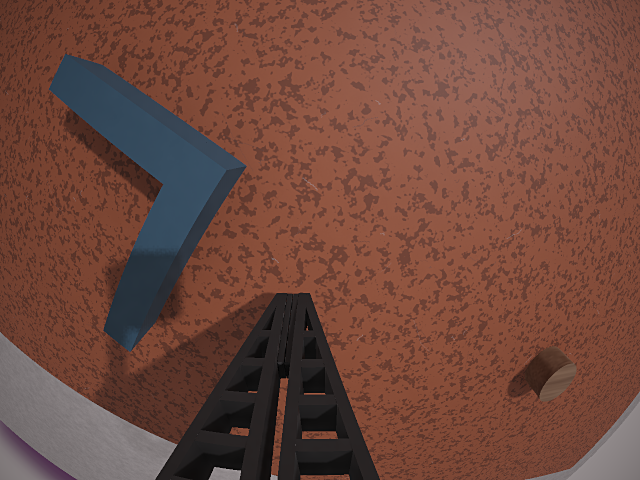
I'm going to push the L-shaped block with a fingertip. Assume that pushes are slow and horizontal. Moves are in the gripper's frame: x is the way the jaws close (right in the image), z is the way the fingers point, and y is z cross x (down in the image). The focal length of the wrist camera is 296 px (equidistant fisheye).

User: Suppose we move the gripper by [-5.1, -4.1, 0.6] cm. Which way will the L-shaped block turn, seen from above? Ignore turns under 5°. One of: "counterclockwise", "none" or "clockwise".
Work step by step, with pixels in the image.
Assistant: The push goes from [293, 300] to [169, 209].
In the image, it goes mostly left.
The center of mass is at [142, 191].
The push's line passes through the center of mass.
Pushing left, through the center of mass, slides it with almost no turn.
Answer: none
